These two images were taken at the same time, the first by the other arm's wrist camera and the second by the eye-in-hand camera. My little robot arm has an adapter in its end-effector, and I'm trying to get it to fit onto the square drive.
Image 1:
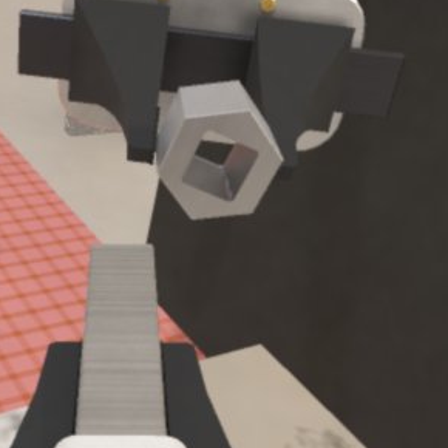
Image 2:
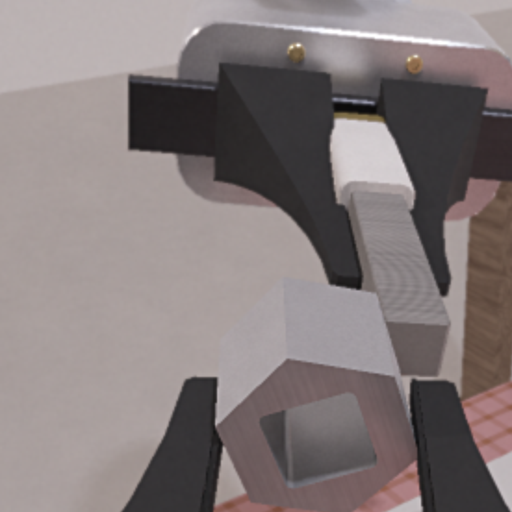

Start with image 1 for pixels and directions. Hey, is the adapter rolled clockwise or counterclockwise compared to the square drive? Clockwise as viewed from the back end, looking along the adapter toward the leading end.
Counterclockwise
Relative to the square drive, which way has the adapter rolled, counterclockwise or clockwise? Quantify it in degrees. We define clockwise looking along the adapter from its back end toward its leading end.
23° counterclockwise
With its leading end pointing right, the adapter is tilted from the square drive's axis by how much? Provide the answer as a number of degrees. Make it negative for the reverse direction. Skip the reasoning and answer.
-1
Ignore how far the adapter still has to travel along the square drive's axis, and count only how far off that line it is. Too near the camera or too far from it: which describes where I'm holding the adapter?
Too near the camera.
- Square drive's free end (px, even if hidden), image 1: [121, 269]
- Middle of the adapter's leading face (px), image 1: [219, 167]
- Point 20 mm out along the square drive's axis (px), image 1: [121, 226]
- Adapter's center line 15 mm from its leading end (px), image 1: [213, 143]
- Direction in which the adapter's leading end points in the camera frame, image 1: [-0.04, 0.56, -0.83]
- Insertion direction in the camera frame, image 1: [-0.03, 0.57, -0.82]
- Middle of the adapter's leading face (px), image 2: [311, 353]
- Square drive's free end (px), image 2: [412, 349]
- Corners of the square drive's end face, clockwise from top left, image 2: [387, 321], [447, 325], [436, 376], [378, 373]
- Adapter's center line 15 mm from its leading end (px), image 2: [316, 410]
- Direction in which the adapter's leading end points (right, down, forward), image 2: [-0.06, -0.59, 0.81]
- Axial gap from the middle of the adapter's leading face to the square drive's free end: 24 mm
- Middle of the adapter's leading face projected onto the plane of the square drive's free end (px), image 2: [302, 280]
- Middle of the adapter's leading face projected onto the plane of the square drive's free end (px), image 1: [232, 213]
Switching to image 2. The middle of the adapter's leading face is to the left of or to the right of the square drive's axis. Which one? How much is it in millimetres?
17 mm left
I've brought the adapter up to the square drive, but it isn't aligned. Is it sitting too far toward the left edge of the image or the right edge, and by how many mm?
The left edge, 17 mm
